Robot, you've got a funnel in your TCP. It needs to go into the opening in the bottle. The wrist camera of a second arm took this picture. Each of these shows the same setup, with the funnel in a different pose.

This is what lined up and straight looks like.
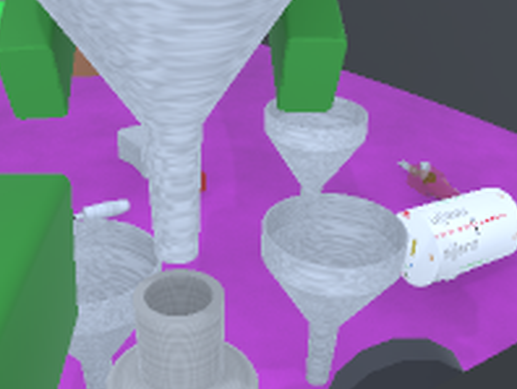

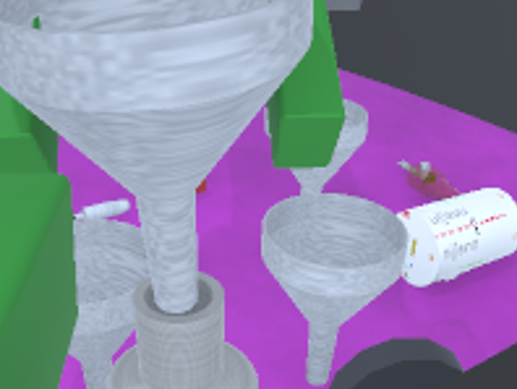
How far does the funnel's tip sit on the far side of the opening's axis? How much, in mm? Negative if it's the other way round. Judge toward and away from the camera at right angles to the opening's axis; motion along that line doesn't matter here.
-4.0
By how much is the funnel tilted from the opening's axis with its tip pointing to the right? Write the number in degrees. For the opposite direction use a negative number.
3
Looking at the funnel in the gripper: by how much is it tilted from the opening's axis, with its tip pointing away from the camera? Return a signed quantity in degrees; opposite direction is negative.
9
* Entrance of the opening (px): (178, 294)
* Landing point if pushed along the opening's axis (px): (176, 307)
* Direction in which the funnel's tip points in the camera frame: [0.07, 0.71, 0.70]

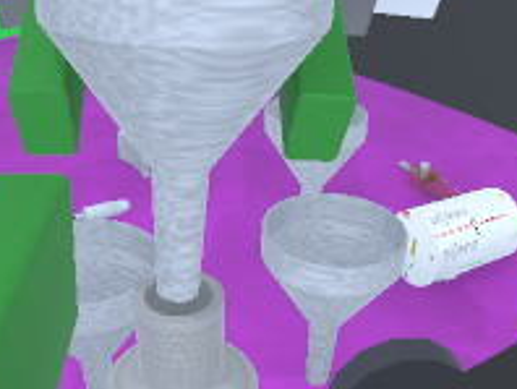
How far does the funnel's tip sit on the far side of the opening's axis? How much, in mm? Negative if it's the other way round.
-1.6
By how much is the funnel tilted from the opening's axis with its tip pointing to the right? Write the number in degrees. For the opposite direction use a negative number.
-3
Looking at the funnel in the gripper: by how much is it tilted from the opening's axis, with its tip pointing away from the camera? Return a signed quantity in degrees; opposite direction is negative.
0
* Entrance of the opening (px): (178, 294)
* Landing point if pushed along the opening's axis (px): (178, 299)
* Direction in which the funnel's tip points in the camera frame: [-0.02, 0.82, 0.58]
